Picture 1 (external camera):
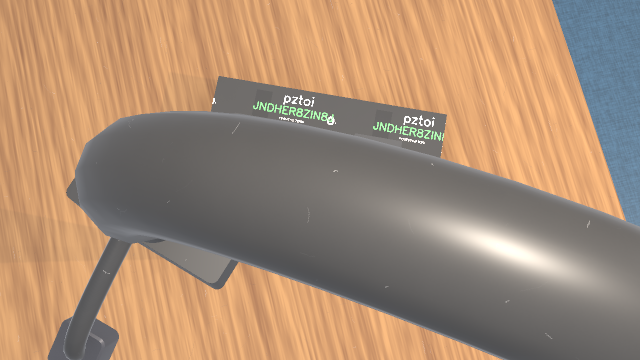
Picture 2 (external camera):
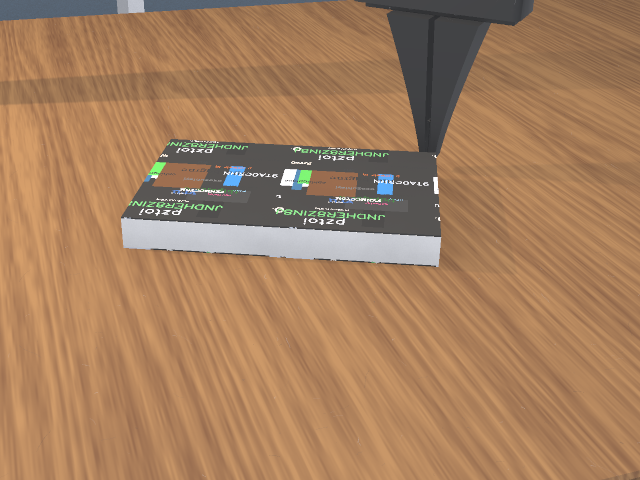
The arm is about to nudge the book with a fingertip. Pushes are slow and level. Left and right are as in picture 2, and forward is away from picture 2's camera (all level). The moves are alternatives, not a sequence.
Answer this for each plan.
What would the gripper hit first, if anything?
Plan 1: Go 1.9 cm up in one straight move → Nothing
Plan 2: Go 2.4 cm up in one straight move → Nothing
